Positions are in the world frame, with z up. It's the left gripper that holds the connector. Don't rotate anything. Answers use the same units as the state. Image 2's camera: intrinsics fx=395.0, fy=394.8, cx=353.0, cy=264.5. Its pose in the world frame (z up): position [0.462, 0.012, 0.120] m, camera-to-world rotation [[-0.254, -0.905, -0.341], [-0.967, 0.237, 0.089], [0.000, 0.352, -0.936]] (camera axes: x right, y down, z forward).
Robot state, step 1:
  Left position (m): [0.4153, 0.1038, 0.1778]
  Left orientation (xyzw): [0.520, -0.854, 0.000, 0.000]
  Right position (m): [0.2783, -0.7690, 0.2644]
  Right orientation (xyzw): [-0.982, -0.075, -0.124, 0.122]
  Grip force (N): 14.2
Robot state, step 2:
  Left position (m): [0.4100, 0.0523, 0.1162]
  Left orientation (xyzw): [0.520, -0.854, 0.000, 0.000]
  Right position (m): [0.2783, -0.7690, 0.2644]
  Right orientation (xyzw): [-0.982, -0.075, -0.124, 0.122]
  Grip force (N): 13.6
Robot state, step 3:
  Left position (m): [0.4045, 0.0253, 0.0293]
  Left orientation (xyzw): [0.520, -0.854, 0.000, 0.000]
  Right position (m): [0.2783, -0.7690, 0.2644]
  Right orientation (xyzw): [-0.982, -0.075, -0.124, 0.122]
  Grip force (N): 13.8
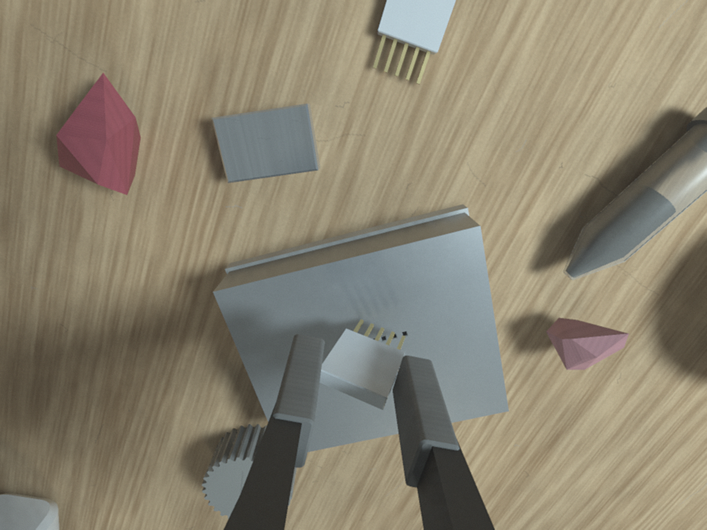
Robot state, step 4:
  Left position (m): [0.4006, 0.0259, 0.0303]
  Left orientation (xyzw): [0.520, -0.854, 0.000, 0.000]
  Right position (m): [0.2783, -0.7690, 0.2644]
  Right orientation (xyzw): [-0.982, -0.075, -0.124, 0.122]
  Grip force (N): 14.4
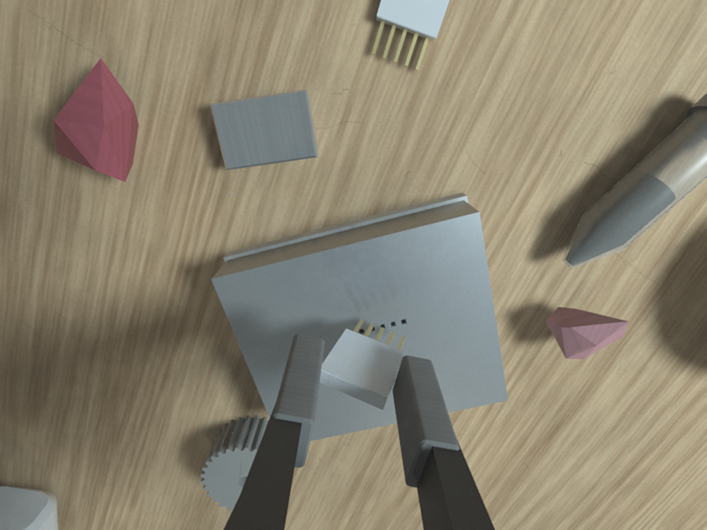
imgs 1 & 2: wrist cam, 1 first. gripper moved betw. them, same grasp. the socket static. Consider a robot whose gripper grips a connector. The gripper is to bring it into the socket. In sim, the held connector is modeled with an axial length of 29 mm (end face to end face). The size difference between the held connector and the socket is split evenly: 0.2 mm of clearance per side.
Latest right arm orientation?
[-0.982, -0.075, -0.124, 0.122]
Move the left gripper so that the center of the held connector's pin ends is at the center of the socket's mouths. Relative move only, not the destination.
[-0.0013, 0.0001, -0.0036]
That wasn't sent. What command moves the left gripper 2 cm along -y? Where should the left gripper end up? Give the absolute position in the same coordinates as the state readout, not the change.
[0.4006, 0.0059, 0.0303]
